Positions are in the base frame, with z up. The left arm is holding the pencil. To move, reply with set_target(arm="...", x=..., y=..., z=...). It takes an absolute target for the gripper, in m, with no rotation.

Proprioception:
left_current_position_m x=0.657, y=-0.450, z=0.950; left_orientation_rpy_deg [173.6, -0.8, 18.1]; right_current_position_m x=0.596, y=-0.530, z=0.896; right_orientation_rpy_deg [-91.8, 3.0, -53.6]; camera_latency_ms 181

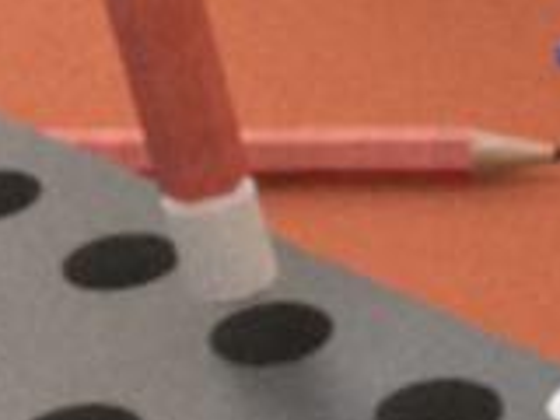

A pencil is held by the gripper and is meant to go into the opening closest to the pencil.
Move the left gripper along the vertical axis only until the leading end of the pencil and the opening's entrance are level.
set_target(arm="left", x=0.657, y=-0.450, z=0.946)

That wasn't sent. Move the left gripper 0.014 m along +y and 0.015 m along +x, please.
set_target(arm="left", x=0.672, y=-0.436, z=0.950)
